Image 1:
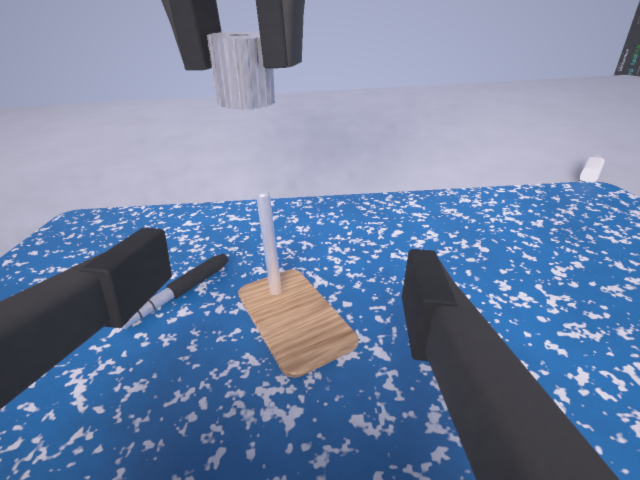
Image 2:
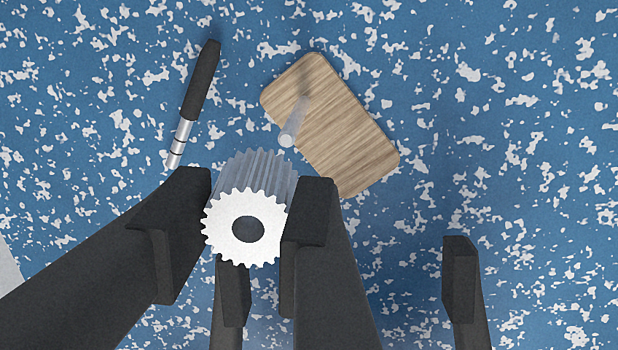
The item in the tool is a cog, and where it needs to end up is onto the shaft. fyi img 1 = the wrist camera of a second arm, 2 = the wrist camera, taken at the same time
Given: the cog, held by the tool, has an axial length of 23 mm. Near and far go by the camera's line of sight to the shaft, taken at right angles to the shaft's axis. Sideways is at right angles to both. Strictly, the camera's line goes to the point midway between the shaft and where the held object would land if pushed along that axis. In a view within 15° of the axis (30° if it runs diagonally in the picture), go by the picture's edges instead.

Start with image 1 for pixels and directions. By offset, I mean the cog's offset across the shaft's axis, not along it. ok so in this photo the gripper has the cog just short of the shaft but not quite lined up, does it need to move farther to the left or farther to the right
farther to the right

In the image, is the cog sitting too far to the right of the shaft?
No

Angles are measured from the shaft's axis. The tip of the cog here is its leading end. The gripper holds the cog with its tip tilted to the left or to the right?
The tip is tilted to the left.

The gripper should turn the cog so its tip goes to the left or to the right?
So the tip goes to the right.

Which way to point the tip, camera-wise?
Toward the camera.

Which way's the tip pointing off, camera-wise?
Away from the camera.

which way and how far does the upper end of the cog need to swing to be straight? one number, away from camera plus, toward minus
+6°
